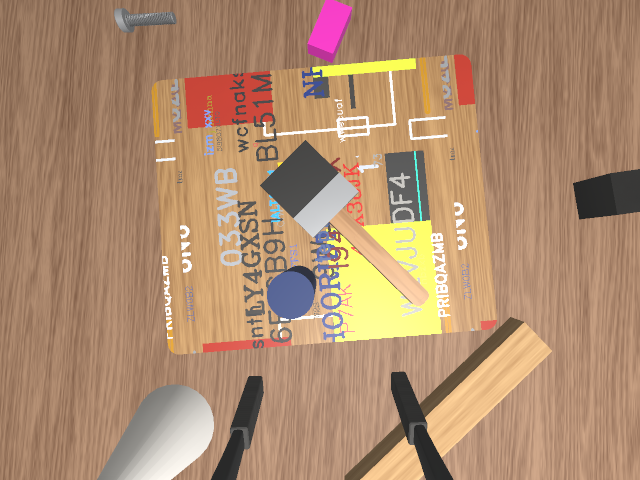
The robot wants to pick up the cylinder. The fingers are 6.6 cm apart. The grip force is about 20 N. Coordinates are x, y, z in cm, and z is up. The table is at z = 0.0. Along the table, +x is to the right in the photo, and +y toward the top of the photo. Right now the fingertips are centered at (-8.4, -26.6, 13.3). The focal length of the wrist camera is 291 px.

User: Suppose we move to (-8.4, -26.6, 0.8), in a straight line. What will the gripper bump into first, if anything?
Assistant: Nothing

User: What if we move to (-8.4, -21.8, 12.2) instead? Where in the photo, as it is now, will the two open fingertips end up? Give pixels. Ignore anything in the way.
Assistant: (267, 289) and (385, 285)

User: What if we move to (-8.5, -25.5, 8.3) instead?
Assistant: (277, 334) and (373, 331)
